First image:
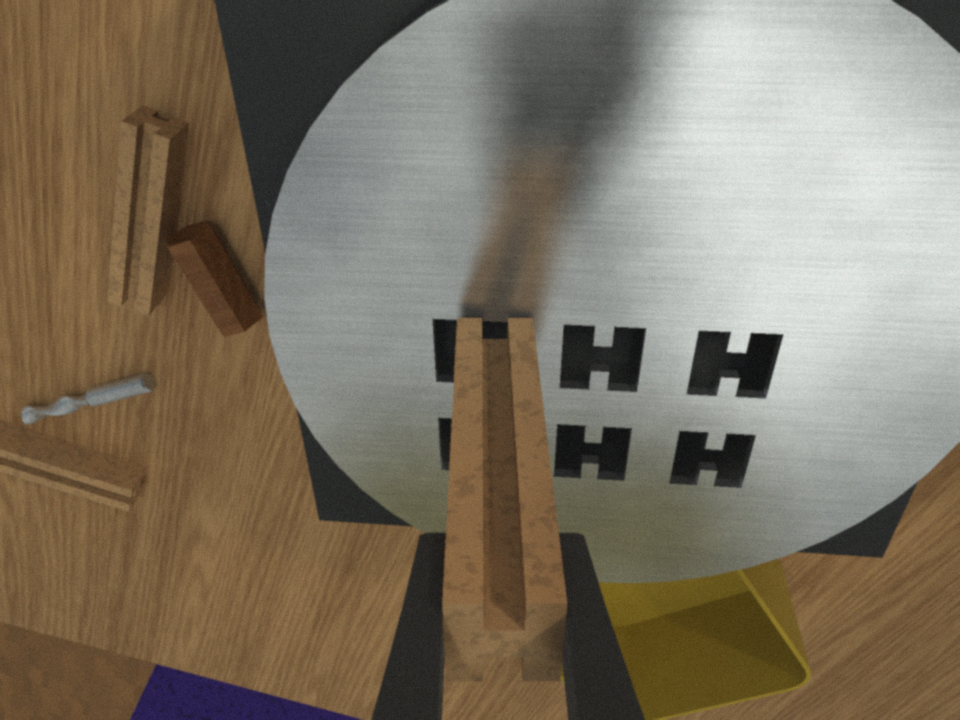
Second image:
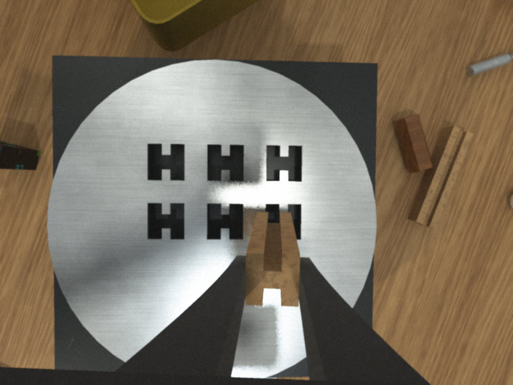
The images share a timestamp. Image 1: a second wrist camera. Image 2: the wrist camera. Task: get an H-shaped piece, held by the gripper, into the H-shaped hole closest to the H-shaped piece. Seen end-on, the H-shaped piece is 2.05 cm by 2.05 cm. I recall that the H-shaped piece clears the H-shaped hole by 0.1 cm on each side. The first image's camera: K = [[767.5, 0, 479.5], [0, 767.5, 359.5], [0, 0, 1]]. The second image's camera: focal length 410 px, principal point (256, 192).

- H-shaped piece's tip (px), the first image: (494, 350)
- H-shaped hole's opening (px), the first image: (473, 353)
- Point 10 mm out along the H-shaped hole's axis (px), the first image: (469, 374)
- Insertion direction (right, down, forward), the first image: [0.09, -0.60, 0.80]
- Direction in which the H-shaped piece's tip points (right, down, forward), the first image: [0.00, -0.53, 0.85]
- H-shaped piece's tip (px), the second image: (273, 228)
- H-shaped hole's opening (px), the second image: (283, 221)
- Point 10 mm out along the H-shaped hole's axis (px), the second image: (285, 223)
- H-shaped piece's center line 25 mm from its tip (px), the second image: (273, 237)
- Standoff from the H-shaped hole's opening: 3.3 mm
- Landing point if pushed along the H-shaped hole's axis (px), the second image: (273, 227)
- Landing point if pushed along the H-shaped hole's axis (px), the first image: (495, 343)
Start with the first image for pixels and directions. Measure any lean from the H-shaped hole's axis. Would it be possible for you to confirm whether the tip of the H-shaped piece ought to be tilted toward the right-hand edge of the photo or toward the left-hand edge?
It ought to be tilted toward the right-hand edge.
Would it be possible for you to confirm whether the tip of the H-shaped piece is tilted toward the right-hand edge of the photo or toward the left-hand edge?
It is tilted toward the left-hand edge.
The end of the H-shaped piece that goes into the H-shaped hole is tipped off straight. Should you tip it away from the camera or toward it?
toward
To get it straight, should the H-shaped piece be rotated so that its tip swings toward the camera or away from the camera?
Toward the camera
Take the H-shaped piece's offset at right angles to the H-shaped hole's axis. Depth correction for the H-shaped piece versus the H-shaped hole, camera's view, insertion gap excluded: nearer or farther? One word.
farther
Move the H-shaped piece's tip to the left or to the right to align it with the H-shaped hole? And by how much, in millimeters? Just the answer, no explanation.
Left, 5.9 mm
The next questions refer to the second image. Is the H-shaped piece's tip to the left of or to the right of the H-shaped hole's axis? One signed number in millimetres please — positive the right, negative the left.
-6.5
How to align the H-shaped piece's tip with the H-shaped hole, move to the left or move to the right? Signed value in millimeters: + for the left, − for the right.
-6.5
